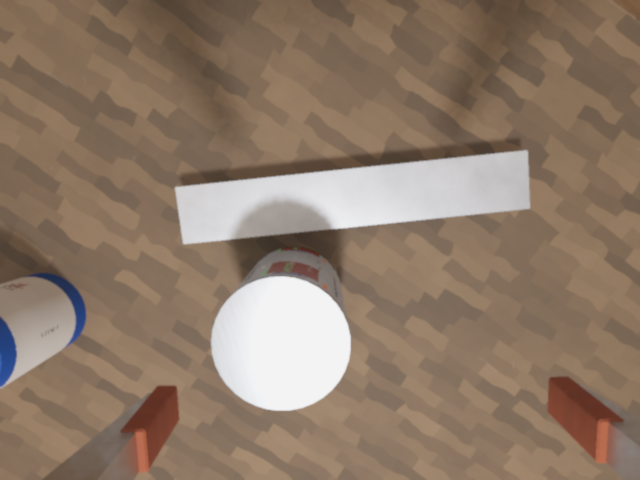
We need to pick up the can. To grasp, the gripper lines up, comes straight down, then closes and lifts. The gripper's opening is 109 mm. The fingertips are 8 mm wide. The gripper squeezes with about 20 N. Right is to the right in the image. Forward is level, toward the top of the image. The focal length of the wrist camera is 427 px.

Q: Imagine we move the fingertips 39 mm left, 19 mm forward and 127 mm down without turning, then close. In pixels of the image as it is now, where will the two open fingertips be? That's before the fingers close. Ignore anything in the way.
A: (183, 261) and (369, 256)

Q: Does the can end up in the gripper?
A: No
